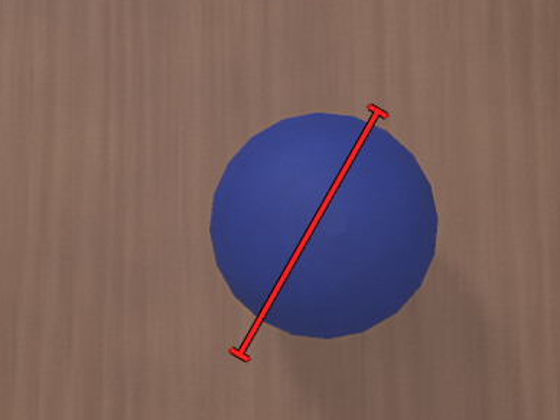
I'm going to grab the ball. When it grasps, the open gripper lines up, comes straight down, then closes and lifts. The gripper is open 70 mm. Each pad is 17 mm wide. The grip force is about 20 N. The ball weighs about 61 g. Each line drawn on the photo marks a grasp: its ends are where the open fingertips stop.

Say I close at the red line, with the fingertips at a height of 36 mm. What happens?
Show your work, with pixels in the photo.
Open fingertips: (239, 354) and (377, 111)
Way in: clear.
The fingers overlap it by 22 mm from their tips.
Width at the pads: 55 mm
Once gripped, the pads press on it about 10° from head-on.
Weight: about 61 g
Center of mass: (322, 225), 3 mm horizontally from the middle of where it's gripped
The pads can hold that.
Answer: It's held firmly, and lifts cleanly.
